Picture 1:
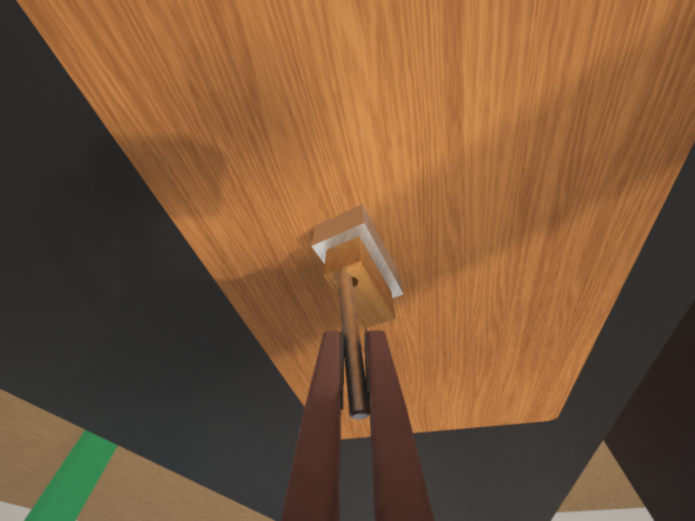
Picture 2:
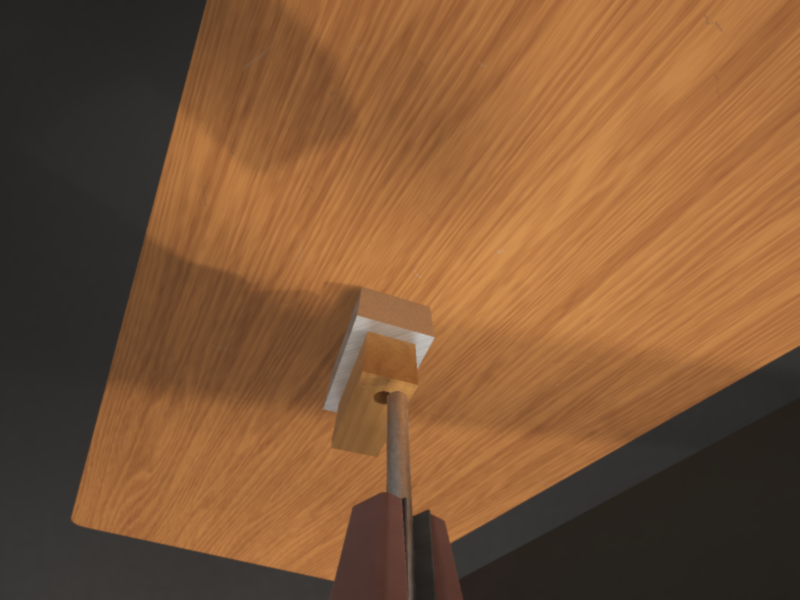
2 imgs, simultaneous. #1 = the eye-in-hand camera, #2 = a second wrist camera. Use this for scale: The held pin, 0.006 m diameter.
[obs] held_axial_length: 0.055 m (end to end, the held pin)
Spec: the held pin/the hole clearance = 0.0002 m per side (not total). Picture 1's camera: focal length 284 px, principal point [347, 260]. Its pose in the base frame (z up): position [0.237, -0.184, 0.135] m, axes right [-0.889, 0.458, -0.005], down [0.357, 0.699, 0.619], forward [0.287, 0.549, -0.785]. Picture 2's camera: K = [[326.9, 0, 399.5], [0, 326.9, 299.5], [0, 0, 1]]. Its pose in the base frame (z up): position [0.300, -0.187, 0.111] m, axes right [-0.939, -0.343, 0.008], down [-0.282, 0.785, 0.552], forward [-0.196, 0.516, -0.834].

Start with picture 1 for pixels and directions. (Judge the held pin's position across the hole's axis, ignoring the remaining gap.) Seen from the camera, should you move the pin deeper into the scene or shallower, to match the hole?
Deeper
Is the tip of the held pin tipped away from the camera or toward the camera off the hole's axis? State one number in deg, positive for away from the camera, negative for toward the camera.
-4
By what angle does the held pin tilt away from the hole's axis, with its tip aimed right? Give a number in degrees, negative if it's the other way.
-5
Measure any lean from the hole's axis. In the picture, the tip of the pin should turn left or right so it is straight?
right
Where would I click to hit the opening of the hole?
[351, 282]
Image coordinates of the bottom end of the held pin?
[344, 276]
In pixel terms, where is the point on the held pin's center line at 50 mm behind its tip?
[358, 398]
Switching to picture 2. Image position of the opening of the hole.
[383, 398]
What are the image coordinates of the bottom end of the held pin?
[397, 395]
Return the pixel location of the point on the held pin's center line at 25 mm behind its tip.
[398, 486]
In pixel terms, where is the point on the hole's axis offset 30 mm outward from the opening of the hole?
[379, 495]
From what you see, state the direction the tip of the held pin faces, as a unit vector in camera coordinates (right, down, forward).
[-0.02, -0.64, 0.76]
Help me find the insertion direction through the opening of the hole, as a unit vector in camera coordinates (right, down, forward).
[-0.01, -0.55, 0.83]
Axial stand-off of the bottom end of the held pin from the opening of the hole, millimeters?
6 mm
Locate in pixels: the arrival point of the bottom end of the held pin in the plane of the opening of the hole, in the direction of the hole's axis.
[397, 380]
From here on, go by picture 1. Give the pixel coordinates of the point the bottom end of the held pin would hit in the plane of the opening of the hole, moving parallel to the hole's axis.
[344, 267]
